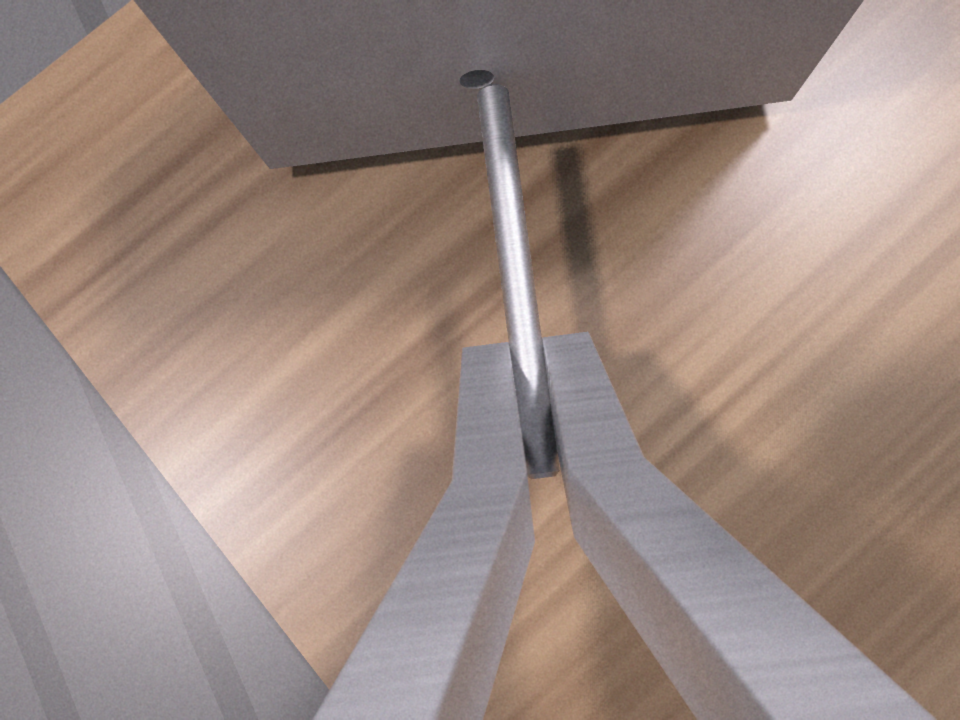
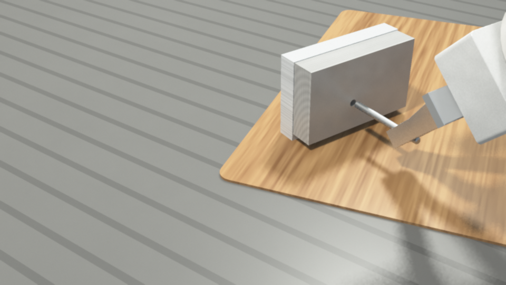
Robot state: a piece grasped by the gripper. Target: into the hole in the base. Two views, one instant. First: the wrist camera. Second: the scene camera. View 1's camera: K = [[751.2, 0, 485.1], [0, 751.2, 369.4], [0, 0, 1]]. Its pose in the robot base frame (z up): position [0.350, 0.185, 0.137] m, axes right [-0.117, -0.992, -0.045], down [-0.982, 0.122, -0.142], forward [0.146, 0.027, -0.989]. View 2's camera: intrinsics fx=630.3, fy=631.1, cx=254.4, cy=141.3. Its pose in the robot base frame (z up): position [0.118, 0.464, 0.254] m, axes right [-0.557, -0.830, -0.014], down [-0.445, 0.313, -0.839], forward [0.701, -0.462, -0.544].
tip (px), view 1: (492, 89)
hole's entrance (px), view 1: (476, 79)
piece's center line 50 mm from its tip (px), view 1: (533, 404)
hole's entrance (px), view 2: (353, 102)
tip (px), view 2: (356, 104)
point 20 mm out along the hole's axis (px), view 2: (372, 114)
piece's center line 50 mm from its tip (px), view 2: (406, 134)
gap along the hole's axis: 1 mm
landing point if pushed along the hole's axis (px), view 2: (355, 103)
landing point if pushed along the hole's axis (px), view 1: (491, 81)
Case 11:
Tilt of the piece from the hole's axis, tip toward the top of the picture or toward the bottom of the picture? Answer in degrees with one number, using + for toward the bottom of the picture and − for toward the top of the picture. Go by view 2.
0
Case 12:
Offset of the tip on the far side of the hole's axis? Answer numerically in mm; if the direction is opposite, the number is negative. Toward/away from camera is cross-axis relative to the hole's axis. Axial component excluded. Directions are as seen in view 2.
2
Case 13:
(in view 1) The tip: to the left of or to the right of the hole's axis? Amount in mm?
right, 2 mm
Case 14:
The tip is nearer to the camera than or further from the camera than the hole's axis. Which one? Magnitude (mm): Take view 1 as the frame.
further, 1 mm
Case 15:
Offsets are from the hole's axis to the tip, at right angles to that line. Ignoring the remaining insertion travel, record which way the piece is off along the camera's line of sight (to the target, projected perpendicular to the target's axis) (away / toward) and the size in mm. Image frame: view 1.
Away, 1 mm
